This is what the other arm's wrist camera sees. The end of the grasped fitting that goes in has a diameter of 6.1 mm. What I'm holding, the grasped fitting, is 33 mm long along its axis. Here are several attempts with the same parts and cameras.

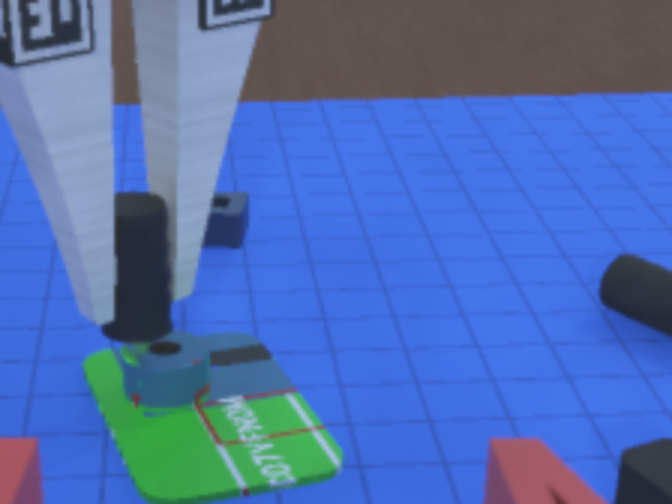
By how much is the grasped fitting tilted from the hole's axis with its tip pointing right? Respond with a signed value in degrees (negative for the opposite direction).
0

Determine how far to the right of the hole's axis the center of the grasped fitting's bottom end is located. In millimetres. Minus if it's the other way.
-6

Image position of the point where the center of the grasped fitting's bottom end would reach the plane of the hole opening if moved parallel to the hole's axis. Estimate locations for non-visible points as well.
(138, 355)

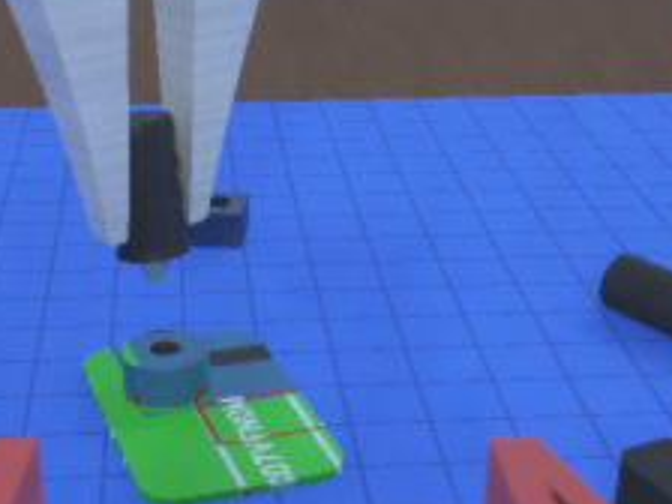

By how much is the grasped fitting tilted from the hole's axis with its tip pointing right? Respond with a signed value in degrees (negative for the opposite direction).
4

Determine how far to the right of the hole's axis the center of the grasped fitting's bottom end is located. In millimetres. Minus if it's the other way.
-1

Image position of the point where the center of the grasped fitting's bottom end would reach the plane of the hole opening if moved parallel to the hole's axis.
(159, 358)

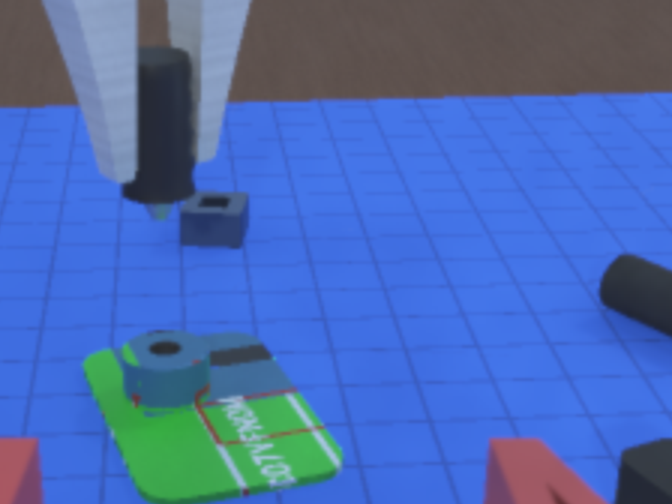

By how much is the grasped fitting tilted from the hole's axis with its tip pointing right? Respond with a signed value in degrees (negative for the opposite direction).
0

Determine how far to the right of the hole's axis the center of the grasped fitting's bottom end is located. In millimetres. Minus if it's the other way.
0

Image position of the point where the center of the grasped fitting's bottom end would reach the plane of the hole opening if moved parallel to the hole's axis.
(165, 348)

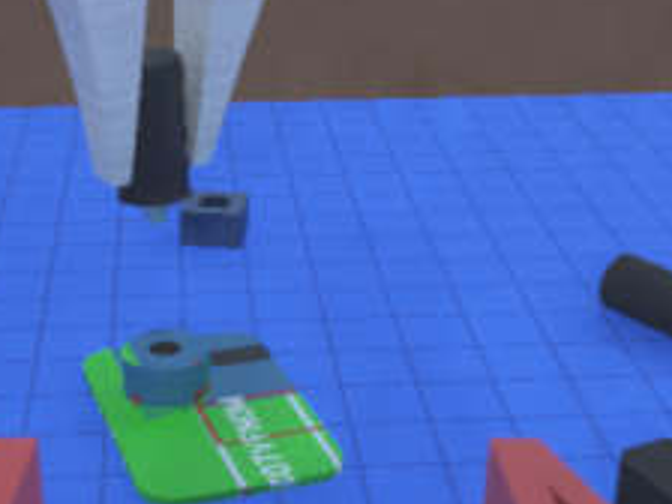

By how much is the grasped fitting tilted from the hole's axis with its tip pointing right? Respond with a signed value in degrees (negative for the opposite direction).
2

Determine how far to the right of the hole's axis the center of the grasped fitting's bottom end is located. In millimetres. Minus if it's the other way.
-1

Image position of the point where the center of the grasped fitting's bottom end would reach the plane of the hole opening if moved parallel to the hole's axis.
(161, 351)

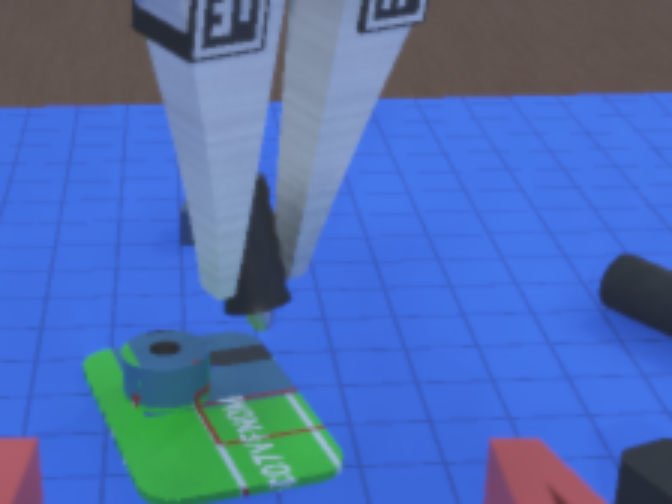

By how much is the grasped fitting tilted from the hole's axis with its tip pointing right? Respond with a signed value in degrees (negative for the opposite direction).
11

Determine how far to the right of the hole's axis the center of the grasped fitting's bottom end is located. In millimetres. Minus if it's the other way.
21

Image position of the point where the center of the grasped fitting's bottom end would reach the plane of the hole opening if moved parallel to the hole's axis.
(263, 333)
